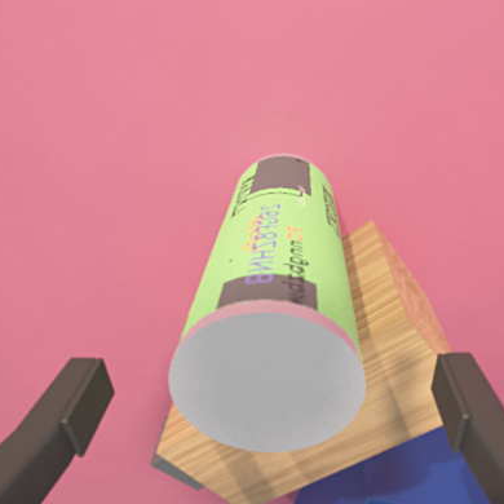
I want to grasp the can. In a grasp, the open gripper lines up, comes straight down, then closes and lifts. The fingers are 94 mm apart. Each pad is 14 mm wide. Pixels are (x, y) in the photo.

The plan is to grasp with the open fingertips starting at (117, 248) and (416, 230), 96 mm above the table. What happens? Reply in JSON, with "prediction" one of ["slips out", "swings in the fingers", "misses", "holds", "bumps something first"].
{"prediction": "slips out"}
